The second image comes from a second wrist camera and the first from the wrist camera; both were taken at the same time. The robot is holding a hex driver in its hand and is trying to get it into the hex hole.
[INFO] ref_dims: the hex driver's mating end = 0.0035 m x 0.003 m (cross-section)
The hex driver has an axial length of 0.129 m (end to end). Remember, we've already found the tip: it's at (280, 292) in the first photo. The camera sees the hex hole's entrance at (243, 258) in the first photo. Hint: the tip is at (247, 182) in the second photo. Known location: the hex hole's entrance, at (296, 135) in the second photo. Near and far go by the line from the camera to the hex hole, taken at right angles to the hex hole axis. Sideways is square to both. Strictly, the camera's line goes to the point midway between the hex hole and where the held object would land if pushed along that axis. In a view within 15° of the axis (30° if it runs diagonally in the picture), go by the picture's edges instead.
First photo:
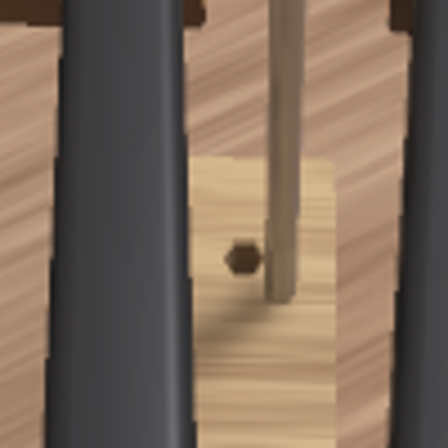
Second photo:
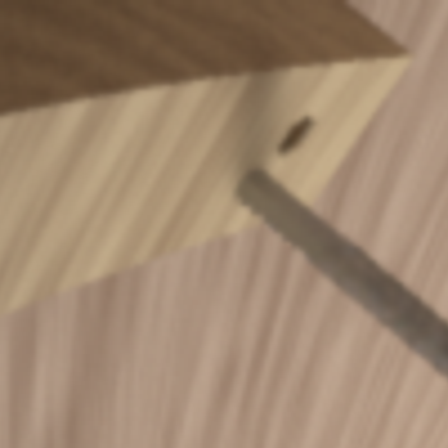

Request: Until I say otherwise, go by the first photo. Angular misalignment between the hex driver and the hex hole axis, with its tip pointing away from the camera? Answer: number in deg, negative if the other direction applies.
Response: 0.0

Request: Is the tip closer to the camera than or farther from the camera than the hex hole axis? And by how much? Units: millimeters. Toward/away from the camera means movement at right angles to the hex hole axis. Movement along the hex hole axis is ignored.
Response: closer, 4.1 mm

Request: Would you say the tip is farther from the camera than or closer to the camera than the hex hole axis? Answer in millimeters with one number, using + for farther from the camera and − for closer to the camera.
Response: -4.1

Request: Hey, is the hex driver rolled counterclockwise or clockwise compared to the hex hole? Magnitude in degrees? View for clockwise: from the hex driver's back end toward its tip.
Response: Hard to tell from this view: probably between 5.0° clockwise and 31.0° counterclockwise. I'd look again from closer, or from another side.
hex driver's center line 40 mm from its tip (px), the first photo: (286, 55)
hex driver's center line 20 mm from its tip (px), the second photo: (412, 321)
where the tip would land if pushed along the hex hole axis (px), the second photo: (246, 181)
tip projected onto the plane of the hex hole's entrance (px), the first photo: (280, 293)
